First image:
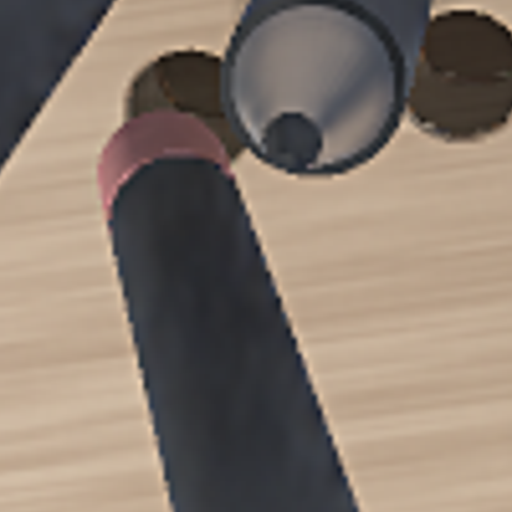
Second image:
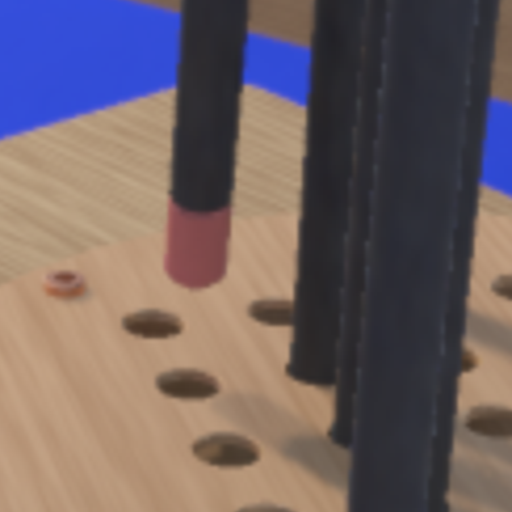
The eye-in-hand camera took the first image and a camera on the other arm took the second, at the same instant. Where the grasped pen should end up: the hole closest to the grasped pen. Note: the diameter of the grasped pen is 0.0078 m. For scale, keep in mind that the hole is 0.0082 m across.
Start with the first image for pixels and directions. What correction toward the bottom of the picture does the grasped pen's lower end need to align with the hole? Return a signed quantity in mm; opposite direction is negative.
0

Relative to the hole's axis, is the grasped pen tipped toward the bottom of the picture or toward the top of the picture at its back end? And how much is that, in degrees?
0 deg

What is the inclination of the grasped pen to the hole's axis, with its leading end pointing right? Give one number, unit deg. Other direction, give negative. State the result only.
-11

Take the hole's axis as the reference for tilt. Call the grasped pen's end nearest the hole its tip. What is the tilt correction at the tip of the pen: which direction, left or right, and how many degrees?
Right, 11°
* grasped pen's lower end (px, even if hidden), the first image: [162, 170]
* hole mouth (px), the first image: [191, 114]
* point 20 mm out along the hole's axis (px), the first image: [151, 193]
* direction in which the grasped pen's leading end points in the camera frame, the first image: [-0.10, -0.26, 0.96]
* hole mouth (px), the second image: [189, 383]
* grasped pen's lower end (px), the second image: [194, 275]
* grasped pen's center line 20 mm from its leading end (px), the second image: [205, 137]
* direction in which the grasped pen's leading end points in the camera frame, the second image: [0.00, 0.74, 0.67]
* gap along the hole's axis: 15 mm
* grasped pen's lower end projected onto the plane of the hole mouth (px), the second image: [190, 383]
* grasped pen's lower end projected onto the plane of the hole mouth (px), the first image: [191, 112]

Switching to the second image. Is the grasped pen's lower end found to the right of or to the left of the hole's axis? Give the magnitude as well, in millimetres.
0 mm

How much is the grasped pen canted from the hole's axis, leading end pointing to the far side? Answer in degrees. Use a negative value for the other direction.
+11

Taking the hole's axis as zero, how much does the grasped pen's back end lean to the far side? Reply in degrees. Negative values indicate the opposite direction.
-11
